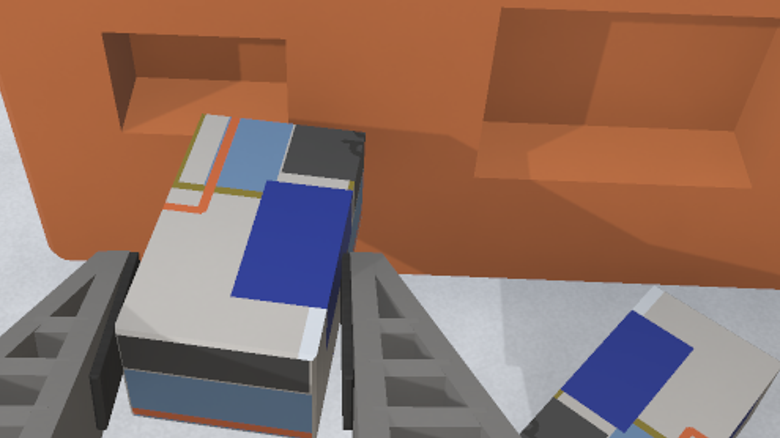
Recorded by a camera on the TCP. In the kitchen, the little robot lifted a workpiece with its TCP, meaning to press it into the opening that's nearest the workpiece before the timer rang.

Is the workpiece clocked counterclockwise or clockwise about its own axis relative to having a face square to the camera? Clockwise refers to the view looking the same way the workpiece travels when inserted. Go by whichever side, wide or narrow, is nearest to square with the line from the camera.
counterclockwise

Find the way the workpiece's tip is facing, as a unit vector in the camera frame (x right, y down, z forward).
[0.15, -0.69, 0.70]

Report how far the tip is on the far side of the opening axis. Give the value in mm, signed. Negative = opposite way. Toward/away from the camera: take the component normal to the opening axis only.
+5

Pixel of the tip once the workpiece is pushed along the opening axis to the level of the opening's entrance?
(288, 130)

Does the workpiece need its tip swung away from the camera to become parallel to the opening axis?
no

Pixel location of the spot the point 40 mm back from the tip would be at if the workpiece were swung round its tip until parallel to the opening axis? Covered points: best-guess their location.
(259, 392)

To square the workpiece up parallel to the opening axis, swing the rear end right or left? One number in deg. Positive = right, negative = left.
+7

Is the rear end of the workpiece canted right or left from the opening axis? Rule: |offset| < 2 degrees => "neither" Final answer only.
left

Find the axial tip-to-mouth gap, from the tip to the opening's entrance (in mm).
8 mm

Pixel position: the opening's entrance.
(199, 88)

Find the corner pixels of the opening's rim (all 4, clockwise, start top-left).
(101, 32), (285, 39), (288, 139), (121, 132)

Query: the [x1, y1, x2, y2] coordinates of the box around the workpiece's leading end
[206, 114, 362, 213]

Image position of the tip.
(284, 165)

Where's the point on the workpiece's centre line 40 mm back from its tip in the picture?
(221, 376)

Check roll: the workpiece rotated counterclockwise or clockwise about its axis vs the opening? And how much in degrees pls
0 degrees

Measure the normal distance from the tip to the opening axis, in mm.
15 mm
